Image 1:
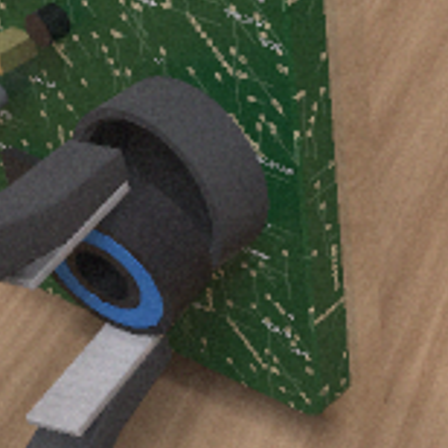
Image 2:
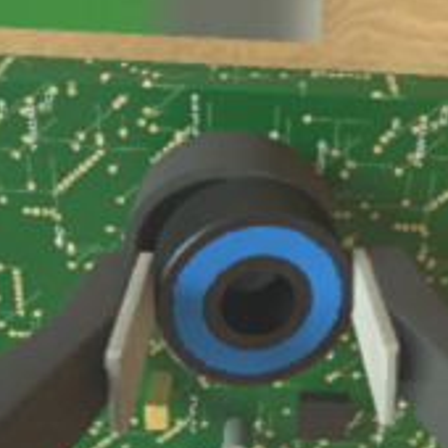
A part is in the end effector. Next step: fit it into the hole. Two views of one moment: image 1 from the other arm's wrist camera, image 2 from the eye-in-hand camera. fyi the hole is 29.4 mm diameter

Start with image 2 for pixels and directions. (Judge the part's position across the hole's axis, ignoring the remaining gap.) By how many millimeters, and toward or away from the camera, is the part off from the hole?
4 mm toward the camera.
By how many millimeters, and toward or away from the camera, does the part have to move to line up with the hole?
4 mm away from the camera.
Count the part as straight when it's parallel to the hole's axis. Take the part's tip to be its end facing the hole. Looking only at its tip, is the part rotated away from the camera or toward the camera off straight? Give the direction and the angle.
Away from the camera, 5°
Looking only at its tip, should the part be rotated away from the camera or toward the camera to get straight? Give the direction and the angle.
Toward the camera, 5°
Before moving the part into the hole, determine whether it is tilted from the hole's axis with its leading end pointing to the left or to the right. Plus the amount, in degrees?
left, 10°
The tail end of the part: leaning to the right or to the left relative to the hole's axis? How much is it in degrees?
right, 10°
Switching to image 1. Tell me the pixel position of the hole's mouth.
[144, 198]
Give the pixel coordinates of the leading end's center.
[142, 231]
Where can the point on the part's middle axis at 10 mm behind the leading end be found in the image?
[108, 269]
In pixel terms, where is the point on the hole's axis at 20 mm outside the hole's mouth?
[62, 254]
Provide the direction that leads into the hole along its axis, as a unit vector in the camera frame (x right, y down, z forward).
[0.54, -0.53, 0.65]
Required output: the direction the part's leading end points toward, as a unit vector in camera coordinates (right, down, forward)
[0.46, -0.68, 0.57]
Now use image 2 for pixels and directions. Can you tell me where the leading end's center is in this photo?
[247, 260]
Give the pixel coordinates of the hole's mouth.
[229, 259]
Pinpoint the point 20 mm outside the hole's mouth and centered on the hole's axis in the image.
[221, 344]
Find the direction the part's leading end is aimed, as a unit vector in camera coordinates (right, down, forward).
[-0.18, -0.34, 0.92]
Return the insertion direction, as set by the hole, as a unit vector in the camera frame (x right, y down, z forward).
[-0.01, -0.41, 0.91]
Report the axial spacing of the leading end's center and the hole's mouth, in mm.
5 mm
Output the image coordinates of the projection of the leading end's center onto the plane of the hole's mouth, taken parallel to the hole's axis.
[248, 243]
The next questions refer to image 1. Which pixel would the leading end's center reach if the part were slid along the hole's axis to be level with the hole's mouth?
[161, 218]
